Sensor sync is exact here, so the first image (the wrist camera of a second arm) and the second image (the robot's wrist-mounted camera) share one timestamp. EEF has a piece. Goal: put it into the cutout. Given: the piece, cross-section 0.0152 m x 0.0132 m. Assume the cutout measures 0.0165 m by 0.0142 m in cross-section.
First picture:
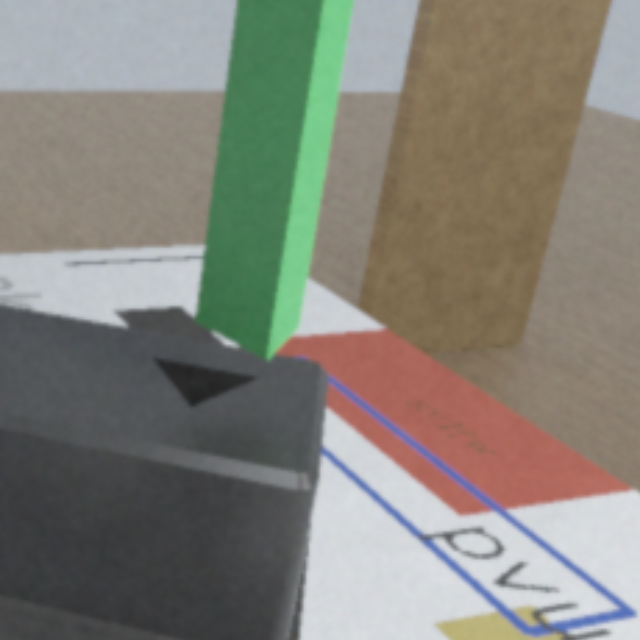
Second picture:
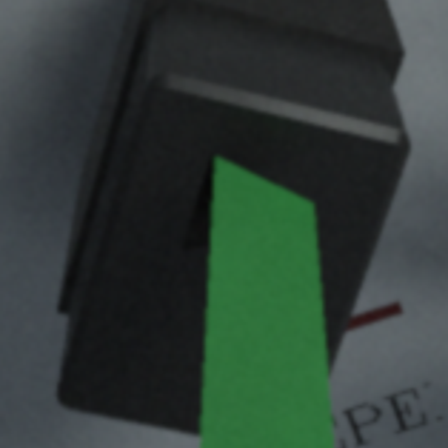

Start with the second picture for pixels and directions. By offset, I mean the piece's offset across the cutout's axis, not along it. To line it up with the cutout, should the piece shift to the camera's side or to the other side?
the other side

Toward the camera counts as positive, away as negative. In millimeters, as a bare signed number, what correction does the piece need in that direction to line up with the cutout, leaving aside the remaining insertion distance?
-5.7

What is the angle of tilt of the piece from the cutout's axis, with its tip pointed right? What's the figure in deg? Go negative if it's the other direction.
2

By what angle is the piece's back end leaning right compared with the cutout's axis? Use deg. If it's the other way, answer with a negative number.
-2

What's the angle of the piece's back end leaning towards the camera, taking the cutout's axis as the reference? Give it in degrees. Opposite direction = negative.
0

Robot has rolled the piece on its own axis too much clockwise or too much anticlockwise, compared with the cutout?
anticlockwise

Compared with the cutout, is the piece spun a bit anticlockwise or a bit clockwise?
anticlockwise
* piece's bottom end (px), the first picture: (253, 336)
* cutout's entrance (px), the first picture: (200, 379)
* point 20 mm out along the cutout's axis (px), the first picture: (219, 250)
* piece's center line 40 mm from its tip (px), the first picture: (297, 46)
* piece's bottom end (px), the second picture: (249, 205)
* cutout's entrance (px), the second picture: (227, 210)
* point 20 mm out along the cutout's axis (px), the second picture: (229, 289)
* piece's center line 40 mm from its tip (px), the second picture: (248, 391)
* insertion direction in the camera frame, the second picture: [-0.07, -0.31, 0.95]
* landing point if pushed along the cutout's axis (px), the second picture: (247, 174)
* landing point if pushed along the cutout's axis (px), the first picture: (244, 391)
